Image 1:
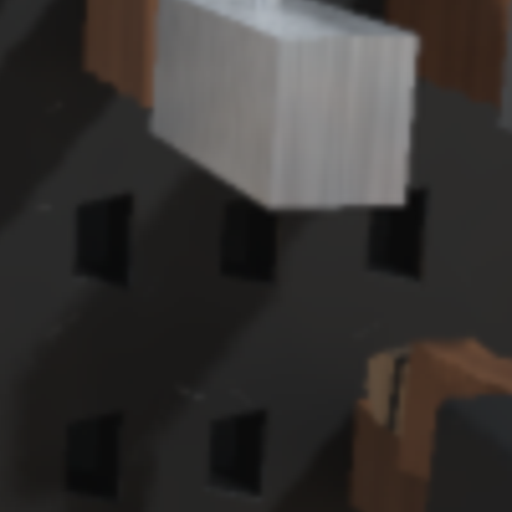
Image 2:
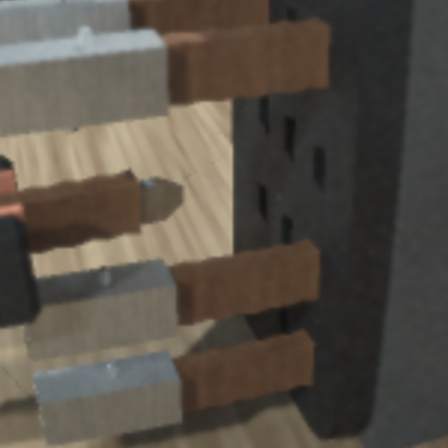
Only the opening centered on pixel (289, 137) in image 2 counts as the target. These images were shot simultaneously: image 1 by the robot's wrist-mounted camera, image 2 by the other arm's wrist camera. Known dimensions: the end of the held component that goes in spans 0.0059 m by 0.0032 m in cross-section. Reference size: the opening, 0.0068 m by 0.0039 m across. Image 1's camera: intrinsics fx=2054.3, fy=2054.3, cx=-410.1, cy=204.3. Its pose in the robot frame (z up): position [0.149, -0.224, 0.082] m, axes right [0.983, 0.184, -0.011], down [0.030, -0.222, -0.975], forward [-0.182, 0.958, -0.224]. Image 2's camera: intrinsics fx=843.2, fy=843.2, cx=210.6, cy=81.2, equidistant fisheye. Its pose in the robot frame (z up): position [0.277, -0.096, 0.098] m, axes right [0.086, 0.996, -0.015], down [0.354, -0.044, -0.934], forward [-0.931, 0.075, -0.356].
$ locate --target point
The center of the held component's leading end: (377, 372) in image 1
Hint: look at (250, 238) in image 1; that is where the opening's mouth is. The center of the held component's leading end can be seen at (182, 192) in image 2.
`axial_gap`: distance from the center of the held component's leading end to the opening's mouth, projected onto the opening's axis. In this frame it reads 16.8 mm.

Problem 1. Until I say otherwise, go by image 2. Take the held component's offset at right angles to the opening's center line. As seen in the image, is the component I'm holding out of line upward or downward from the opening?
downward
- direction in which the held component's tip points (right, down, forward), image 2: [0.92, -0.14, 0.37]
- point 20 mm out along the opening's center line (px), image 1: (361, 316)
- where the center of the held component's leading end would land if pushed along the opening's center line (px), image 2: (295, 174)
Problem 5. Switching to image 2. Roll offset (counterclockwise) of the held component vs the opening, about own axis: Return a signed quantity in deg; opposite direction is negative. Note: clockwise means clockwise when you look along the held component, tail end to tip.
-3
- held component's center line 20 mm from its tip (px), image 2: (41, 219)
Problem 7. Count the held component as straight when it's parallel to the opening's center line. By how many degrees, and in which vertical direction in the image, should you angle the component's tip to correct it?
2° down
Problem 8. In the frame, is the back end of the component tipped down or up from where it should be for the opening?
down
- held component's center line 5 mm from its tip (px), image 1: (419, 395)
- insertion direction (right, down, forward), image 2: [0.96, -0.12, 0.27]
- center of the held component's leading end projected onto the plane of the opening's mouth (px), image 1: (283, 301)
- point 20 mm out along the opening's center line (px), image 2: (153, 156)
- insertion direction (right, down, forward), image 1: [-0.03, -0.22, 0.97]
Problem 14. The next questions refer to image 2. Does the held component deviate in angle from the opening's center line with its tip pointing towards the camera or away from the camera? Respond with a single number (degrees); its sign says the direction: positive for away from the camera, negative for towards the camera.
6
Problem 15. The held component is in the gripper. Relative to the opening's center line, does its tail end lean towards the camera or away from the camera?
towards
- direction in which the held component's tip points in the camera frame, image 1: [-0.14, -0.21, 0.97]
